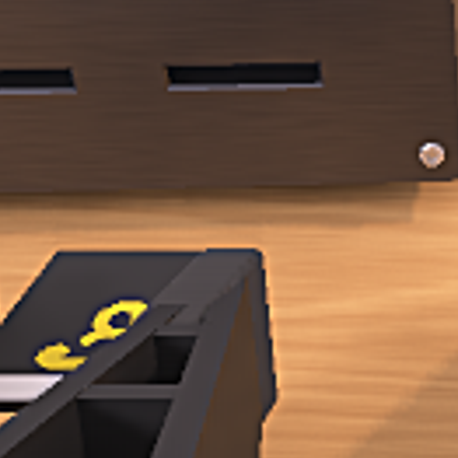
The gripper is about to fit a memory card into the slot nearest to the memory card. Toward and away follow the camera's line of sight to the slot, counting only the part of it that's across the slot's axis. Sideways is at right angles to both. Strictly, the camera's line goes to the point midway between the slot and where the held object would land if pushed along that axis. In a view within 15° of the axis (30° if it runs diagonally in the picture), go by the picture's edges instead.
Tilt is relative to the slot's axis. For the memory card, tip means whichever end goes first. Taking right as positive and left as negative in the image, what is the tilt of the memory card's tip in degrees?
3°
